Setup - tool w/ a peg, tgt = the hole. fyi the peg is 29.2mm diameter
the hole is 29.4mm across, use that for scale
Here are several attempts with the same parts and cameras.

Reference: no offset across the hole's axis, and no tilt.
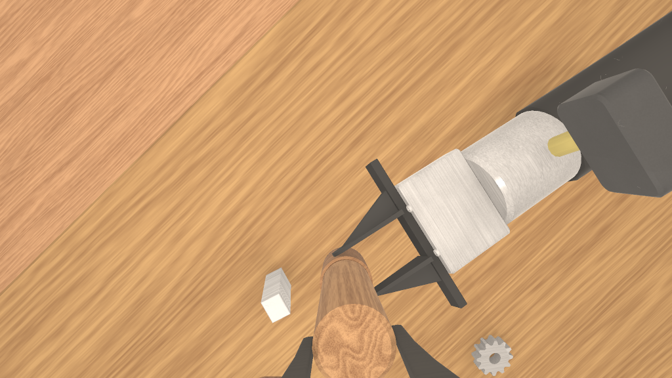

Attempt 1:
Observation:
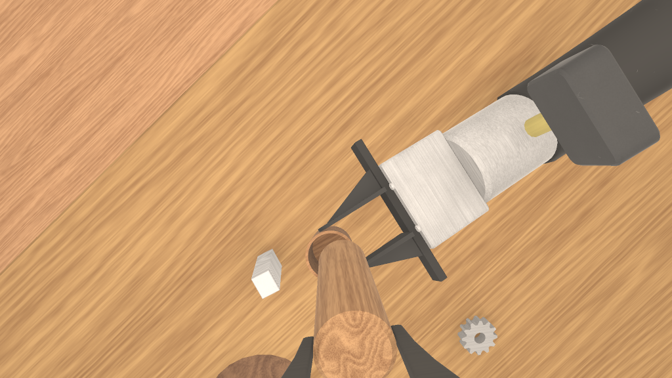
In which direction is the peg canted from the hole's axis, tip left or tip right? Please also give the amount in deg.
1 deg left
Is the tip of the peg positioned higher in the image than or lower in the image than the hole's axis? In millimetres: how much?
2.2 mm lower
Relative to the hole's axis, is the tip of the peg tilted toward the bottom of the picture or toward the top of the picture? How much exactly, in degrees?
8 deg up
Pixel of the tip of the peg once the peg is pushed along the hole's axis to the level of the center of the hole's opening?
(342,259)
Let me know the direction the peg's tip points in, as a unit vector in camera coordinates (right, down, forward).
[-0.02, -0.10, 0.99]

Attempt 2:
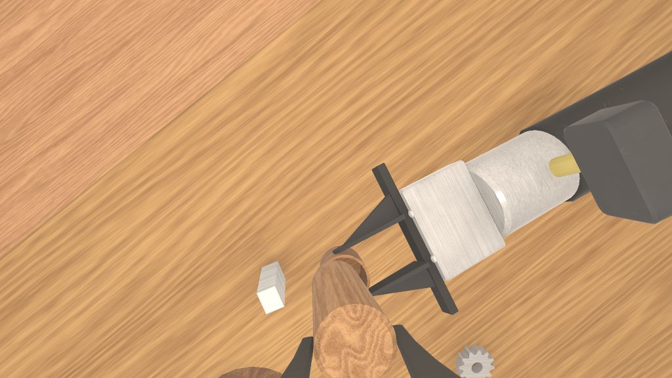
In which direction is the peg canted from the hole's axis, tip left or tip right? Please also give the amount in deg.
2 deg left
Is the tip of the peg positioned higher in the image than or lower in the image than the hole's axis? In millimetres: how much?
0.5 mm lower
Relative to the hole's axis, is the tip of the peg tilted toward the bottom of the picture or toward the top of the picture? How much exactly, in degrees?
0 deg
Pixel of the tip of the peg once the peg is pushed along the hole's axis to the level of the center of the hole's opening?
(335,281)
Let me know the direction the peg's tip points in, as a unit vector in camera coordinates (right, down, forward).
[-0.07, 0.04, 1.00]

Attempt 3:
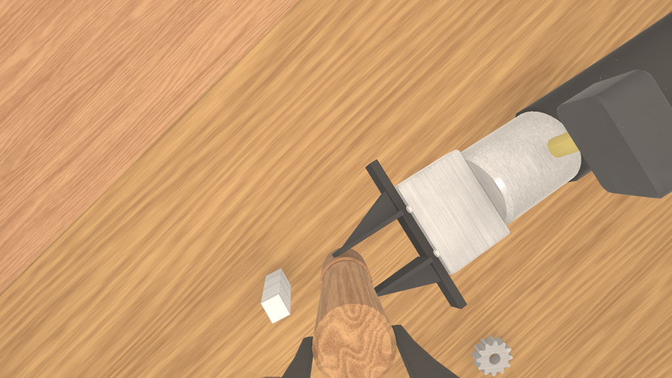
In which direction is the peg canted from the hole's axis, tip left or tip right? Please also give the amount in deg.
0 deg
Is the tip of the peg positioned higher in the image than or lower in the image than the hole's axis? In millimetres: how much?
0.0 mm
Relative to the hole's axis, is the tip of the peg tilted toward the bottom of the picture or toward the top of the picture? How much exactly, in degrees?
0 deg
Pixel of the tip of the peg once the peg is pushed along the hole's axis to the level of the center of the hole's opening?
(346,283)
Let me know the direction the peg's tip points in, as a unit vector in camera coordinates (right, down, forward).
[0.00, 0.04, 1.00]
